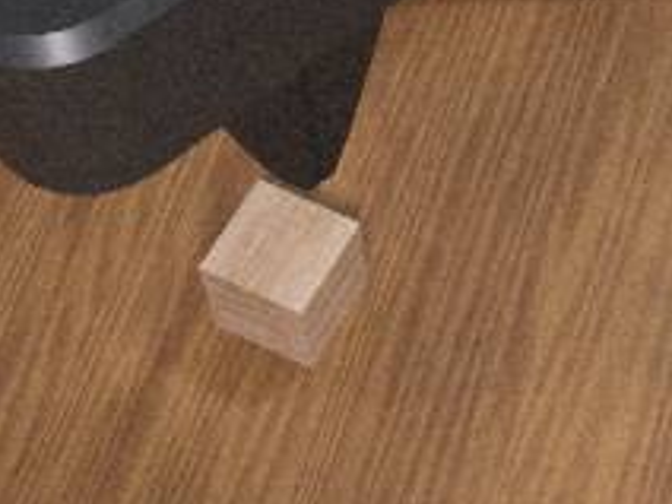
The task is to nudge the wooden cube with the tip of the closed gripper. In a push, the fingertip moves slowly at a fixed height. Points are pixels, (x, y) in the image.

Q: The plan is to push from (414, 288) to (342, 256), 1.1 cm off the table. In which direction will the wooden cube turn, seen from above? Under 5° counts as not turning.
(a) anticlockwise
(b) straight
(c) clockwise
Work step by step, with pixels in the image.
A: In the image, it goes mostly left.
The center of mass is at (286, 274). Projected to the push's height, it's at (288, 285).
The push's line passes above the center of mass.
Pushing left, above the center of mass, turns it counterclockwise.
Answer: a
